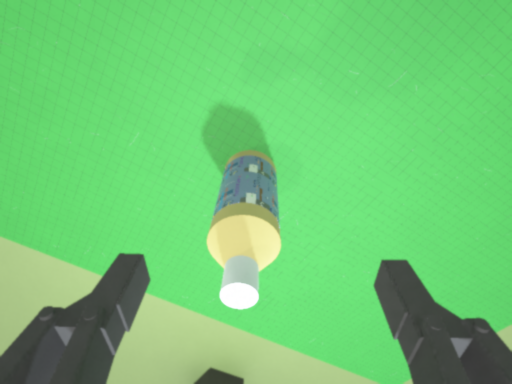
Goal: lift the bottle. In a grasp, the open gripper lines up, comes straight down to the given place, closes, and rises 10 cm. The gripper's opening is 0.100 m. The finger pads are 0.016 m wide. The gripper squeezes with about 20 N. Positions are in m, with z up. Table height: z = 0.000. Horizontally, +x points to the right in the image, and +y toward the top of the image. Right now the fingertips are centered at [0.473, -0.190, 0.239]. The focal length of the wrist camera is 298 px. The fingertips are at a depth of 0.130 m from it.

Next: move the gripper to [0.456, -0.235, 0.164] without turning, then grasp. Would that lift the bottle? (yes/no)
no
